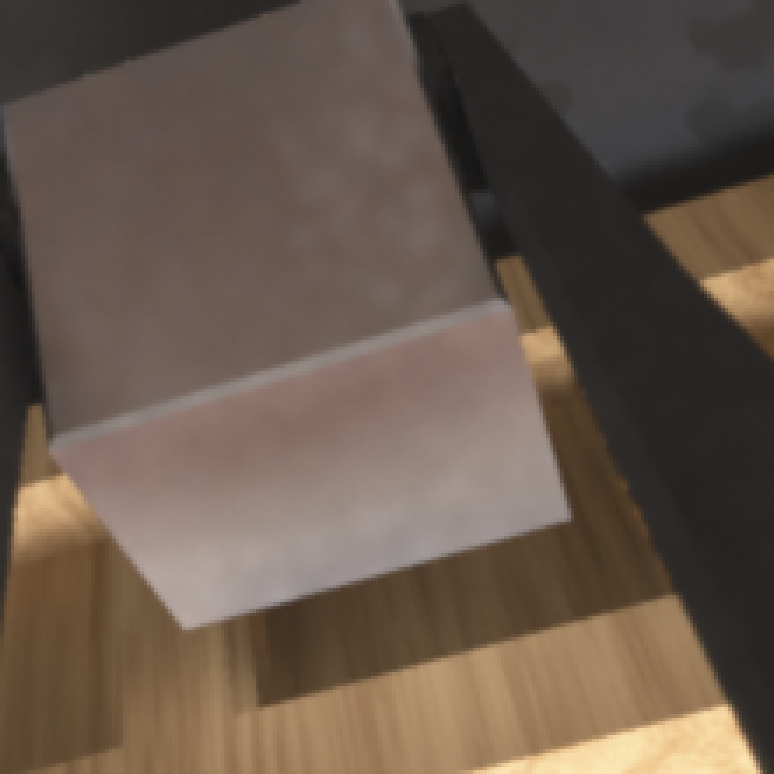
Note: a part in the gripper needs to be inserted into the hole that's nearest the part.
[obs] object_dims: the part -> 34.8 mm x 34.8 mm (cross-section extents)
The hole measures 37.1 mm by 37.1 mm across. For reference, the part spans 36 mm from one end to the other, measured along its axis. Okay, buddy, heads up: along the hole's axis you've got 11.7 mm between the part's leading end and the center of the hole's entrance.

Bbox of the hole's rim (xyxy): [224, 334, 674, 693]
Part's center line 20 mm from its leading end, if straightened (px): (263, 234)
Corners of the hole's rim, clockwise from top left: (224, 437), (564, 334), (674, 576), (251, 693)
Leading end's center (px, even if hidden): (330, 409)
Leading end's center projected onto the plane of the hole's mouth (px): (365, 503)
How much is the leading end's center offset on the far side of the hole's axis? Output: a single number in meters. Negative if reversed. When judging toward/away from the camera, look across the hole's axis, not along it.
0.0020
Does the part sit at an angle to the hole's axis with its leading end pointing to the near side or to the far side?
Far side
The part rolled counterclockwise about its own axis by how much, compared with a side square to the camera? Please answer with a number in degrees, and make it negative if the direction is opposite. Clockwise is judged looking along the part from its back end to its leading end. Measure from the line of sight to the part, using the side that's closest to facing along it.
-9
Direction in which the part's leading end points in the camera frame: [0.32, 0.59, 0.74]
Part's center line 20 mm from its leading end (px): (276, 297)
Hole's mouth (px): (421, 498)
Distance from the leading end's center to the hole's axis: 0.0055 m
